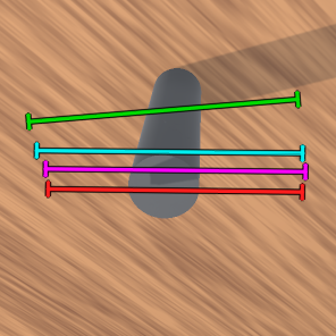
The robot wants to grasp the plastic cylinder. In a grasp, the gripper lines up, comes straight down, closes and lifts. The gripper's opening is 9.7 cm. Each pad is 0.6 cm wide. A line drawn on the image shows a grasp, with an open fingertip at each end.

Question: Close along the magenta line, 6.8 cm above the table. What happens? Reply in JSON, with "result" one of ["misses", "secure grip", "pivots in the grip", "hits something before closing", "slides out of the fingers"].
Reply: {"result": "secure grip"}
